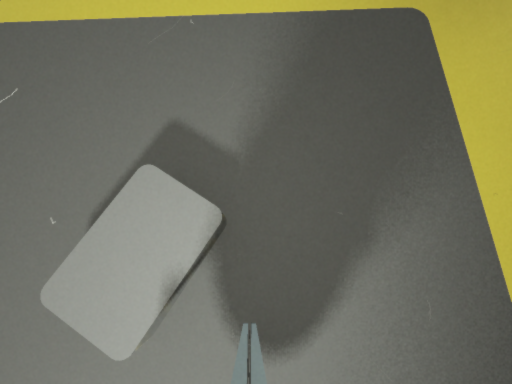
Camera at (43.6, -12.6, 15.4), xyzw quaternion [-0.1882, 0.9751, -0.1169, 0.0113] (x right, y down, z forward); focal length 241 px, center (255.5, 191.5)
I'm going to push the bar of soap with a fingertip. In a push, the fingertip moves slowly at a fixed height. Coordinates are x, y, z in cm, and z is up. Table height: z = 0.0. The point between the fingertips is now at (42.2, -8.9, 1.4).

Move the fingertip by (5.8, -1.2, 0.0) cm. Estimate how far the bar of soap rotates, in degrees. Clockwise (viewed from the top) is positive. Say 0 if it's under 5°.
0
